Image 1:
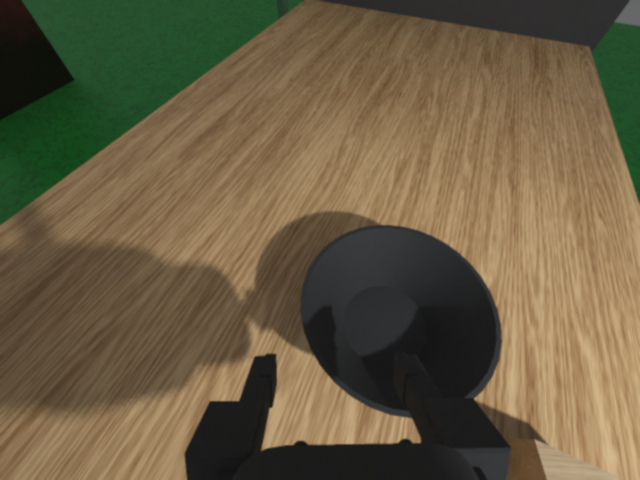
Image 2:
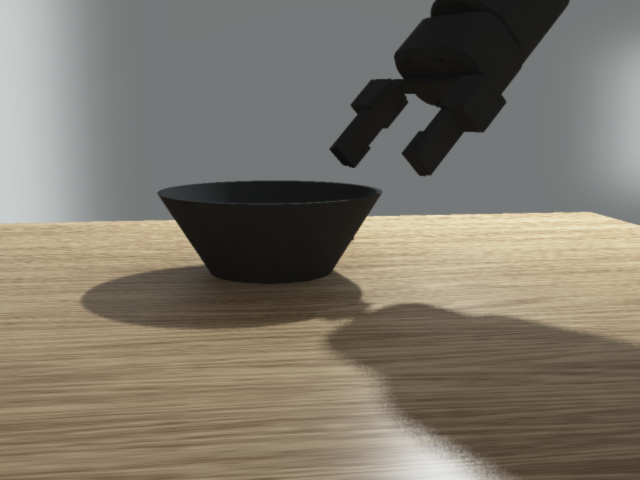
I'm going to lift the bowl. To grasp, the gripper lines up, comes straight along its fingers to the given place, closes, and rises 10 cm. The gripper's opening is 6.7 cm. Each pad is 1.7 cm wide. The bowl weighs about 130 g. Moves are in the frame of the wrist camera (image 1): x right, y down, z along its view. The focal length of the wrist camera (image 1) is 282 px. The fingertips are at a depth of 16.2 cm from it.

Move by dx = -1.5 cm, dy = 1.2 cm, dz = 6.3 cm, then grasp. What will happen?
A finger hits the bowl on the way in.

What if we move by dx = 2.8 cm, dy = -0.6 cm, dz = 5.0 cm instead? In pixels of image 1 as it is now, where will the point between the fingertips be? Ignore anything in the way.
(369, 329)

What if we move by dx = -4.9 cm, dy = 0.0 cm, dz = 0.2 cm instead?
(250, 366)

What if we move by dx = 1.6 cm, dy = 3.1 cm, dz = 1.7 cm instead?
(360, 405)

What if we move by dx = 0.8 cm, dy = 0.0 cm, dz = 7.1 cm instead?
(341, 329)
